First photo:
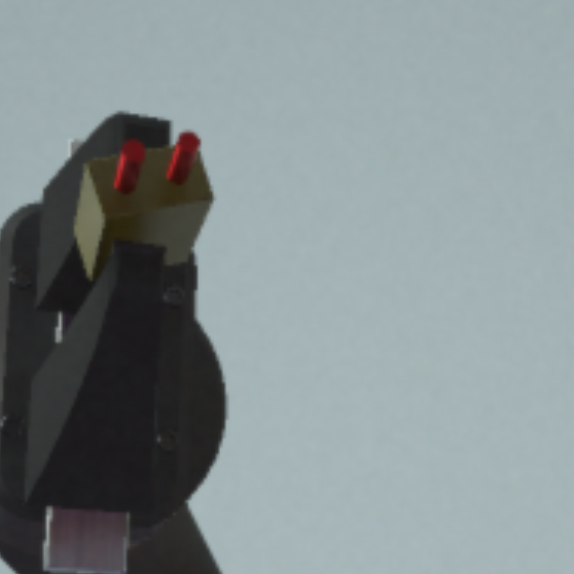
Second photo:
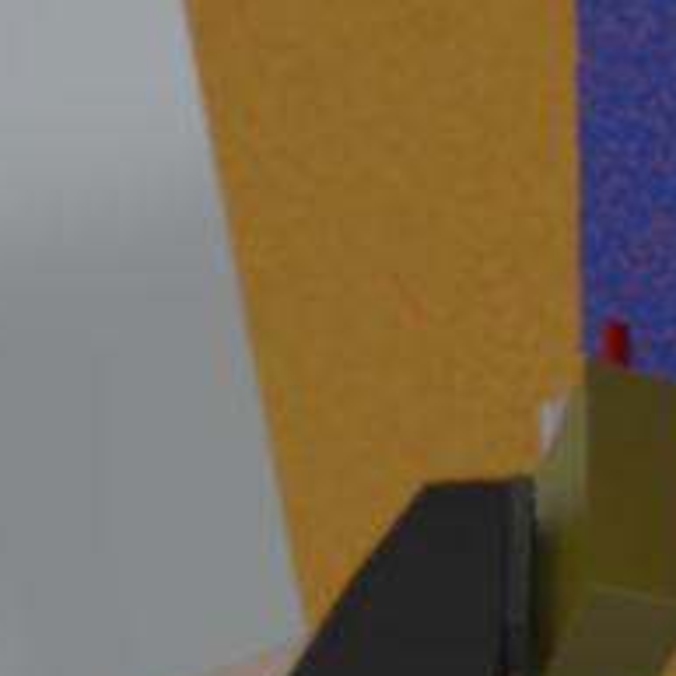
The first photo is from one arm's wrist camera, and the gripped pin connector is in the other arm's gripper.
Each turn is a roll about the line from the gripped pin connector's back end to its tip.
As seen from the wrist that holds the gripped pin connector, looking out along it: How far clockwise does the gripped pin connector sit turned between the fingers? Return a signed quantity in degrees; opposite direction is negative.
19.9
